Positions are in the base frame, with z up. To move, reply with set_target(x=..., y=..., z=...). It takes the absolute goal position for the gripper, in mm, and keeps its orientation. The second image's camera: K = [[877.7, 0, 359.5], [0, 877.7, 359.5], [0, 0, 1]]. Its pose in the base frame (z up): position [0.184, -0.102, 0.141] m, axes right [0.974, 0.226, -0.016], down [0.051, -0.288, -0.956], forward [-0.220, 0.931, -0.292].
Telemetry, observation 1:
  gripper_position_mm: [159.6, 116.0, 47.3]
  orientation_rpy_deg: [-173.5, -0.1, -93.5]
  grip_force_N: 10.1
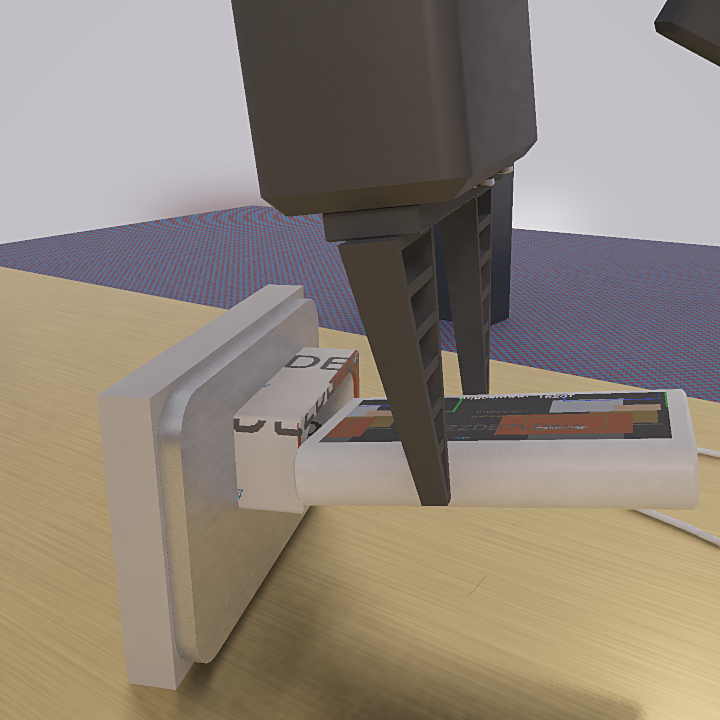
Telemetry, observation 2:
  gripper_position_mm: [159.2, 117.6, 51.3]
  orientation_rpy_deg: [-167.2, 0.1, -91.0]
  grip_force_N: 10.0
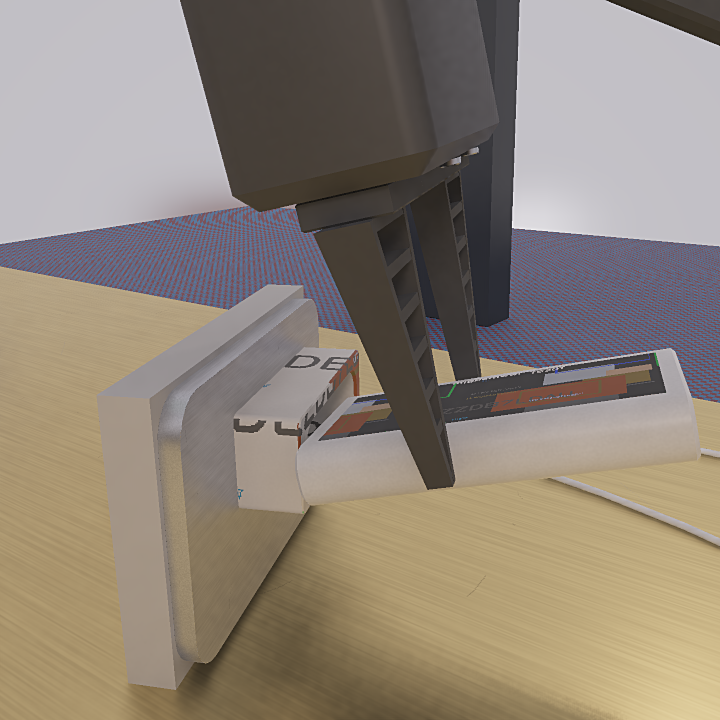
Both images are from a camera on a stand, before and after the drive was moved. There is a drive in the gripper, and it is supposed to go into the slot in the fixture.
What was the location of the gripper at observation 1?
[159.6, 116.0, 47.3]

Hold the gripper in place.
set_target(x=159.2, y=117.6, z=51.3)

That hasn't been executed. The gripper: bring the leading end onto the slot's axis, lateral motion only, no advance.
set_target(x=159.2, y=136.4, z=51.0)
